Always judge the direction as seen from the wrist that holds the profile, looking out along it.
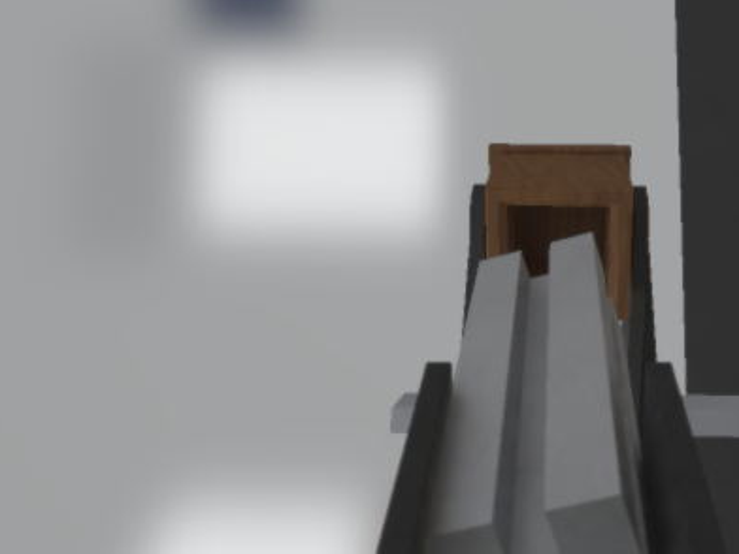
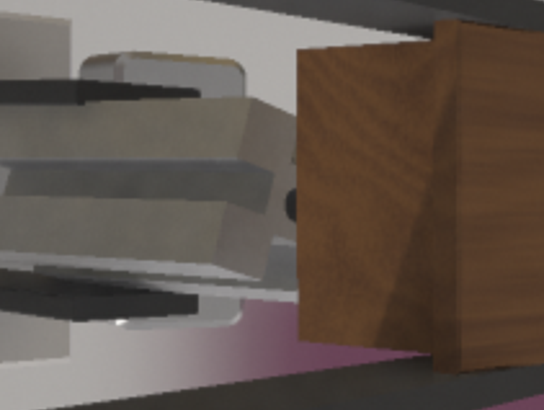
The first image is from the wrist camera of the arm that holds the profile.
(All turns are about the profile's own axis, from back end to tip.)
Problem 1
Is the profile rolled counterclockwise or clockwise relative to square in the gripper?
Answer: counterclockwise
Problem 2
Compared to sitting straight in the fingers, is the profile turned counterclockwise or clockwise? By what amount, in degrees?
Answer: counterclockwise, 17°
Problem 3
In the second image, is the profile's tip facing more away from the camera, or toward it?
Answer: toward
